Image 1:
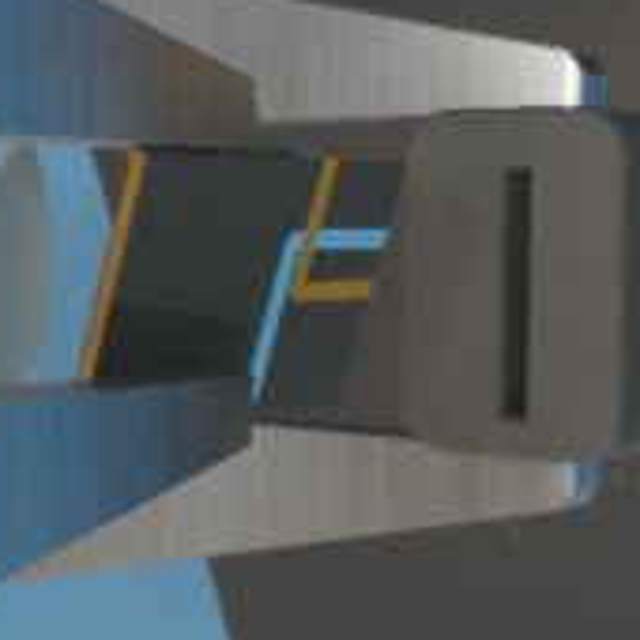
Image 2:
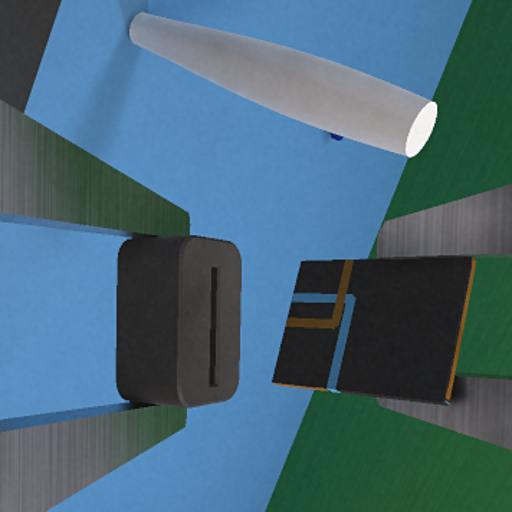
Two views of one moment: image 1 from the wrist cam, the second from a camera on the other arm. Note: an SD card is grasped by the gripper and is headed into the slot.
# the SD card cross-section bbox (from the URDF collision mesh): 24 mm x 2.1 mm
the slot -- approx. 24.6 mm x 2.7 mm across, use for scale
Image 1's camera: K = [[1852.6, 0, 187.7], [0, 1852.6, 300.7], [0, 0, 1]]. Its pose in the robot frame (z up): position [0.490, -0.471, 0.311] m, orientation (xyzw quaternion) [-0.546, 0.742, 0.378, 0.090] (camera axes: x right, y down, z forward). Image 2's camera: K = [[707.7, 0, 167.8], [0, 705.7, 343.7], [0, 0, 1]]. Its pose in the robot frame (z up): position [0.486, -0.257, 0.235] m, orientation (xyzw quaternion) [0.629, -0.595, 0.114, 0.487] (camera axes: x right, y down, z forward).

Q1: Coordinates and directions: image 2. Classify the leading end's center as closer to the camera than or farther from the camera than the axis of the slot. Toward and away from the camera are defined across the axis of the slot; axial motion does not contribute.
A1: closer
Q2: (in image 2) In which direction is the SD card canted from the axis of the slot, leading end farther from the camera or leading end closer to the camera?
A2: farther
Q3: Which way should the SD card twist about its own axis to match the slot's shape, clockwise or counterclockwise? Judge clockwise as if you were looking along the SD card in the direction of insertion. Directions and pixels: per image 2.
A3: counterclockwise
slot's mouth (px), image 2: (215, 325)
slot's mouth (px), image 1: (514, 291)
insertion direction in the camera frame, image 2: [-0.82, -0.04, 0.57]
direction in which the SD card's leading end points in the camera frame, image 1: [0.71, -0.03, 0.70]
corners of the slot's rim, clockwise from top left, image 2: (212, 266), (219, 267), (217, 383), (210, 384)
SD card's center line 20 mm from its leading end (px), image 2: (388, 326)
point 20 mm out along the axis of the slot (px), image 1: (412, 296)
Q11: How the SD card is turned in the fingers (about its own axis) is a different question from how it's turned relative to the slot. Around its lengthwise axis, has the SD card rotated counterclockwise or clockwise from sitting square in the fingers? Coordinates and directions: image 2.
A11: clockwise
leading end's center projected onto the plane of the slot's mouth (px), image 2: (201, 319)
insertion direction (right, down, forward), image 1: [0.60, -0.03, 0.80]
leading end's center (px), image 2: (288, 322)
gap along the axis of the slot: 19.4 mm
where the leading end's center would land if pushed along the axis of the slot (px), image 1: (465, 277)
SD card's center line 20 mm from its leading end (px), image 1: (210, 287)
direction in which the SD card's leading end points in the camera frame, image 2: [-0.72, -0.06, 0.69]
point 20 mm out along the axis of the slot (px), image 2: (304, 328)
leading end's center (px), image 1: (364, 281)
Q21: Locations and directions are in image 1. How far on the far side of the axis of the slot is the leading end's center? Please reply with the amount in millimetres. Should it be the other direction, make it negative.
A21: 5.3
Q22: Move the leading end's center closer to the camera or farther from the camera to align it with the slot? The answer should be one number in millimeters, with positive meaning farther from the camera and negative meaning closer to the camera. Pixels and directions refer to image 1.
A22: -5.3
